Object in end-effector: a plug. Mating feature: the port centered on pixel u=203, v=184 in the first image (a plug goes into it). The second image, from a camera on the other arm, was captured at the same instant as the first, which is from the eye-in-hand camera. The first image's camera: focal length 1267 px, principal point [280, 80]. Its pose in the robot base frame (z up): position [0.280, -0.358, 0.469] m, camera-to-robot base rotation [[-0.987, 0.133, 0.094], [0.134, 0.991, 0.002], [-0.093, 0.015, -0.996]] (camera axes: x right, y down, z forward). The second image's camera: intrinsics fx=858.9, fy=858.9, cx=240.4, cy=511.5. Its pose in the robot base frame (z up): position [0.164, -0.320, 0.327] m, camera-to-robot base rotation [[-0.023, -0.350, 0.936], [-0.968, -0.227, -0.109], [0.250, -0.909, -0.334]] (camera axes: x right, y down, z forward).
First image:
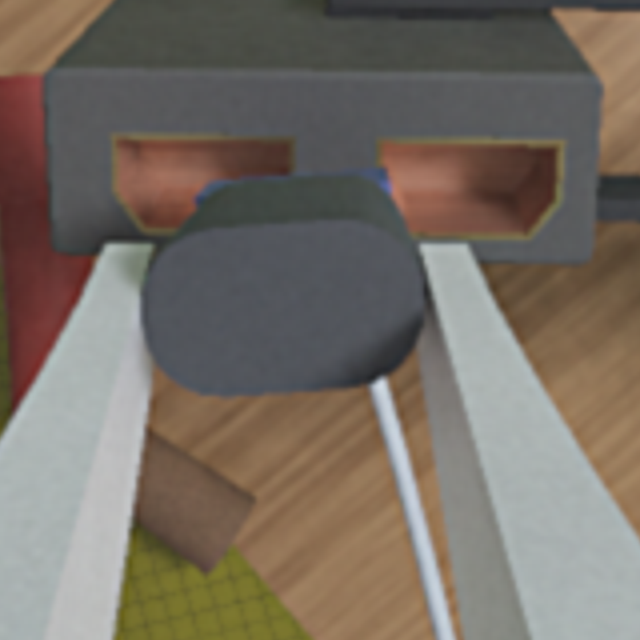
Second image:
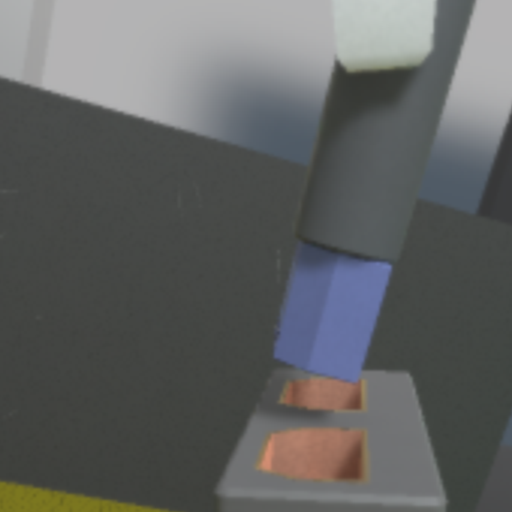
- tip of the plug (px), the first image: [300, 221]
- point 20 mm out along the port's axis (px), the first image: [184, 241]
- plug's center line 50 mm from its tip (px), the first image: [283, 298]
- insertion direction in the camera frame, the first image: [0.06, -0.26, 0.96]
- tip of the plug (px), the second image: [311, 357]
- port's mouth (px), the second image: [324, 393]
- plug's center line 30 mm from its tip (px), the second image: [368, 150]
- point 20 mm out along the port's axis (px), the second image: [328, 272]
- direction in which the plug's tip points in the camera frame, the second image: [-0.23, 0.90, 0.38]
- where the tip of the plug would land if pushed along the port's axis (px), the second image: [310, 411]
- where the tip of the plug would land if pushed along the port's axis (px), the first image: [303, 198]
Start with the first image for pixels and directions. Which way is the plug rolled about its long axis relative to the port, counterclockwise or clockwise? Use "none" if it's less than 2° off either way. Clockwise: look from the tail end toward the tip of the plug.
counterclockwise
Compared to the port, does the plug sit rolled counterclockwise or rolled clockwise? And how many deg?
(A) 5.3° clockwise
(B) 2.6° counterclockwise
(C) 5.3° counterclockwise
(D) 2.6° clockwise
C
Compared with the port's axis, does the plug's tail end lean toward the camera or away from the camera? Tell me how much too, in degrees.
toward, 13.3°
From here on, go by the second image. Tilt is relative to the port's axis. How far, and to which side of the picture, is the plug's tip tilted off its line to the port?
13.5° to the left
